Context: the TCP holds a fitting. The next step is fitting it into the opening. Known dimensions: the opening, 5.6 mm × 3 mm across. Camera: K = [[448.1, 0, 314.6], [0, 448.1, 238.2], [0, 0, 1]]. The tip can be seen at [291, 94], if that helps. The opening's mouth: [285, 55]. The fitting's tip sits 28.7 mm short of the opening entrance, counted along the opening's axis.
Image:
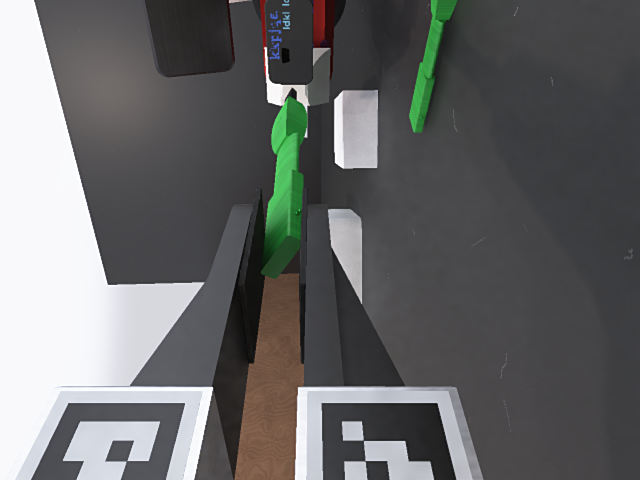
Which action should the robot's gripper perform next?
Swing the fitting's tail end 2° towards the camera, pivoting on its tip. Roll it 31° counterclockwise, as seen from its tail end. Shift the fitting 3.9 mm left and 4.0 mm towards the camera. Then slide it straight in.
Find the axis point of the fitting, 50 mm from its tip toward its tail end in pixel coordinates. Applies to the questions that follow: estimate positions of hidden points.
[286, 174]
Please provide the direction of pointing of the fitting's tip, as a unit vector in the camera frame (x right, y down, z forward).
[-0.02, -0.64, 0.77]
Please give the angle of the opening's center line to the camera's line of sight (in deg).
15°
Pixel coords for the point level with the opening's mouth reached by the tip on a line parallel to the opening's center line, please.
[294, 68]
